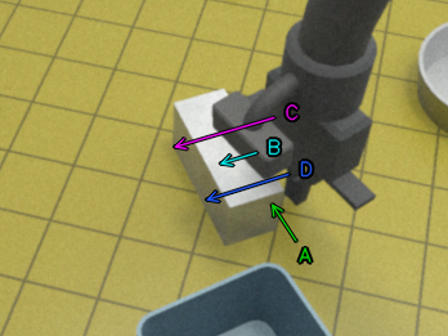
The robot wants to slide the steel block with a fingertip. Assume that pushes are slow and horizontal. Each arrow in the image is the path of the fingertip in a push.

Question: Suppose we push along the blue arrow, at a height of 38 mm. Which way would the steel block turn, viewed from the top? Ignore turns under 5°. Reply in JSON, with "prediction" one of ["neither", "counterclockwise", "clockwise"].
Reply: {"prediction": "clockwise"}
